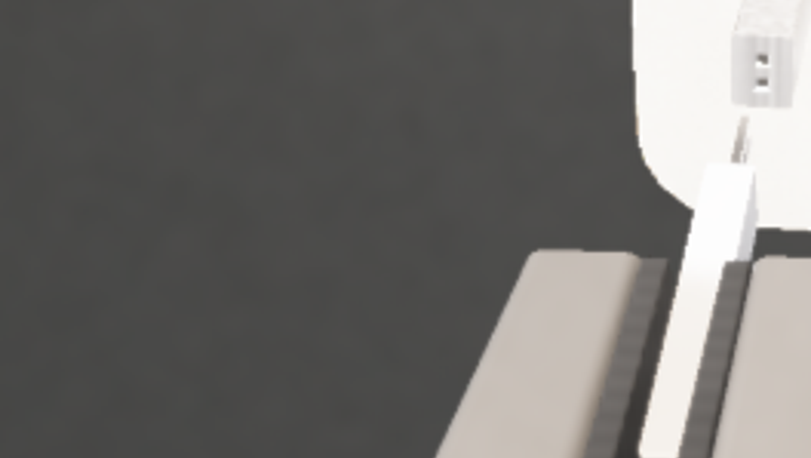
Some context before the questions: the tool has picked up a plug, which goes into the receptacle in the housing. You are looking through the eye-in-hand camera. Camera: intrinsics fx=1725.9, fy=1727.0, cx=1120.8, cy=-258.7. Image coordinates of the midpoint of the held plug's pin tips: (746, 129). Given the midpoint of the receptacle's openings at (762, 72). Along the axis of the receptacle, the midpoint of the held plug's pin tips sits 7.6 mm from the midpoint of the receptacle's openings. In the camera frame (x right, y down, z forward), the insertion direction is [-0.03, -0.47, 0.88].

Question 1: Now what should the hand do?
Tilt the plug's back end 8.0° to the near side, pivoting on its leading end. Turn it 2.3° clockwise, as seen from its back end. Then slide it straight in.

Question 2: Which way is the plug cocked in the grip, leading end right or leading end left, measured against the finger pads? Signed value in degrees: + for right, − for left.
0.6

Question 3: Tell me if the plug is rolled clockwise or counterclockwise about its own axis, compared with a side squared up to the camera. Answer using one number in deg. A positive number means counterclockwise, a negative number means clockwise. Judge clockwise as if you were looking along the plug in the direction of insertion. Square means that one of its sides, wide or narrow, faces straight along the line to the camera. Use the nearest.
11.5
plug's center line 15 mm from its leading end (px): (711, 290)
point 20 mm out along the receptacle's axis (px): (719, 248)
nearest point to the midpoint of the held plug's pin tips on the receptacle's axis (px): (747, 134)
